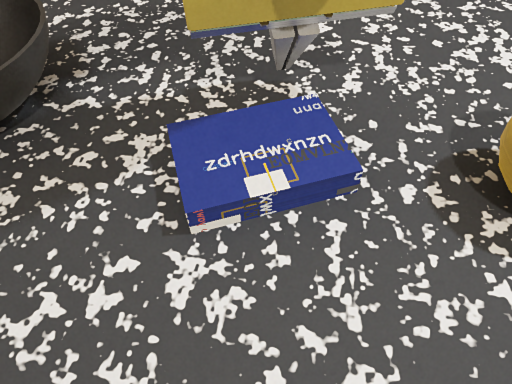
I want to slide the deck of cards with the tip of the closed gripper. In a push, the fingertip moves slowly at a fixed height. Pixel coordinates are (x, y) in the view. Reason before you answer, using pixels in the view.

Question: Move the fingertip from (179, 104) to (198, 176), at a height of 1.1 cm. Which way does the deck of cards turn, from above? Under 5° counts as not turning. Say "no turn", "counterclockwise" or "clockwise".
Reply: Center of mass: (259, 157)
Looking along the push, its line passes 3.6 cm right of the center of mass.
Pushing on the right turns it counterclockwise.
Answer: counterclockwise
